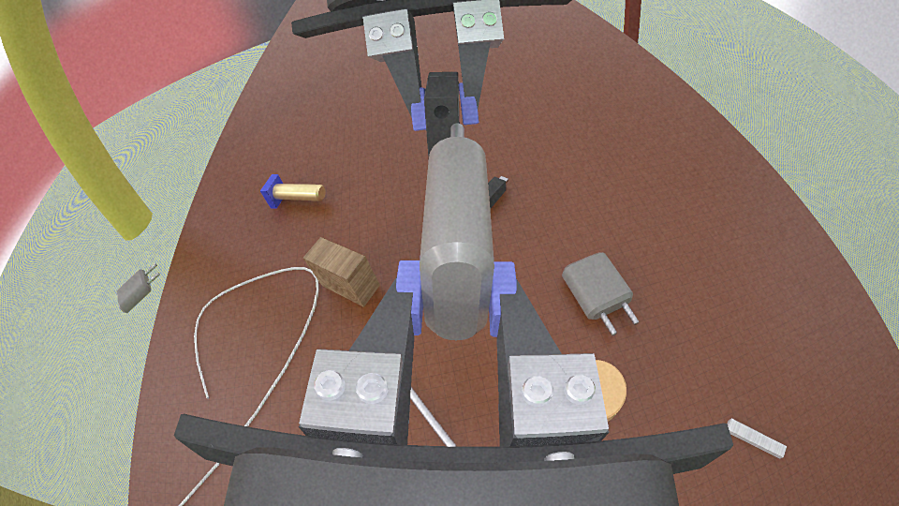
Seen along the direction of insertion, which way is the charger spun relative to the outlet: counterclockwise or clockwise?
It's spun clockwise.

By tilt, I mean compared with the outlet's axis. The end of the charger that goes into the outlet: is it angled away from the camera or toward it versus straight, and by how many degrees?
Toward the camera, 2°

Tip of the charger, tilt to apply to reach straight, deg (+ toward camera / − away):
-2°

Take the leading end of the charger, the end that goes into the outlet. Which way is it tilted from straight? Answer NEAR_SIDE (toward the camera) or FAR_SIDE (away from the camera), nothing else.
NEAR_SIDE

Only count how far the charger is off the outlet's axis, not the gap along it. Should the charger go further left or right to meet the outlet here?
left

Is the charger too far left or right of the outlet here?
right

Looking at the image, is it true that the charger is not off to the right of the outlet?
No
